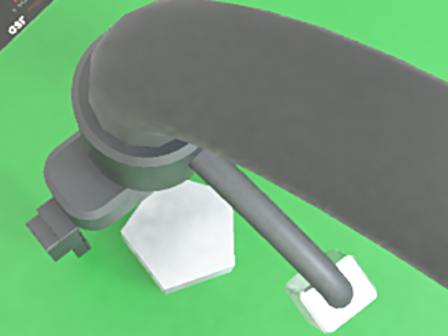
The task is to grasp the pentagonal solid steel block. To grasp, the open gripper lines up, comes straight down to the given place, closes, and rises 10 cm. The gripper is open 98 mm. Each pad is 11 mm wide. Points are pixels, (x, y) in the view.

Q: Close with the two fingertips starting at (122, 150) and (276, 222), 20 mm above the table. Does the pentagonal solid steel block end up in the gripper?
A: No.
